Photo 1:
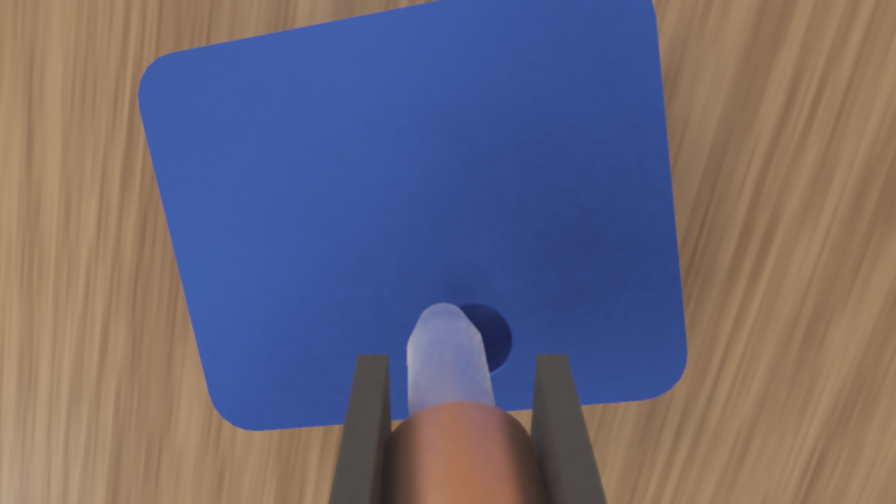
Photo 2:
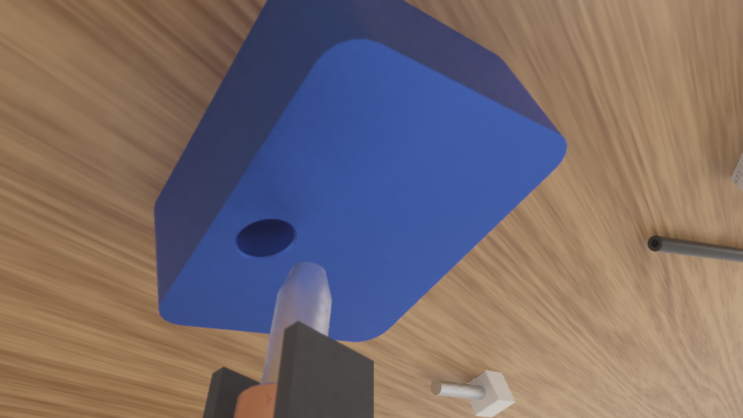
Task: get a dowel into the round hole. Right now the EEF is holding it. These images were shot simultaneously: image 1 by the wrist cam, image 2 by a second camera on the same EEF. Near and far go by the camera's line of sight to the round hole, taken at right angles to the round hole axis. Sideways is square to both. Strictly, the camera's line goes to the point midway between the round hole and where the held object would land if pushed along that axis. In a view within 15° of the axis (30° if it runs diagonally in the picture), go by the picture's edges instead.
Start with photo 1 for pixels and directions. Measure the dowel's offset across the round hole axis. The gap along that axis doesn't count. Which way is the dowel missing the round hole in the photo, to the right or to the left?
It's missing it to the left.
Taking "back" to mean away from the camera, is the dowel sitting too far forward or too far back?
too far forward
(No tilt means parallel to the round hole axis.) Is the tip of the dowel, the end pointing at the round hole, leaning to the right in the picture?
No
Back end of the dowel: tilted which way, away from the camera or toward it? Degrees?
Away from the camera, 9°
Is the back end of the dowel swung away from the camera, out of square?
Yes
